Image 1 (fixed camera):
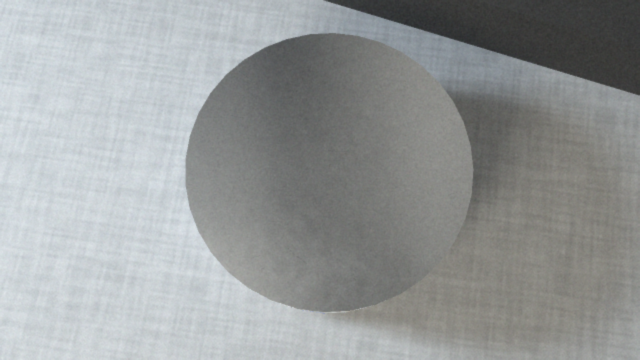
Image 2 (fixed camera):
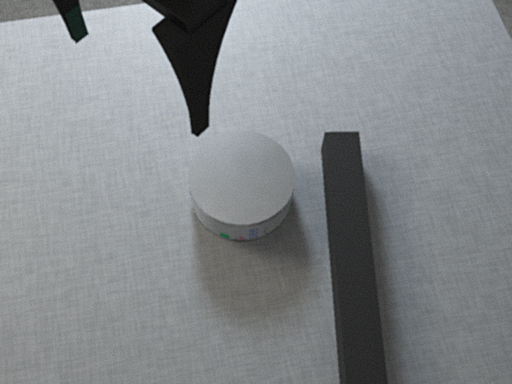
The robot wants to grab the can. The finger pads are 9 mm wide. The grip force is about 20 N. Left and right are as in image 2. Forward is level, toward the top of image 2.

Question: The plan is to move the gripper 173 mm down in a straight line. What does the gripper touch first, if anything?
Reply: Nothing
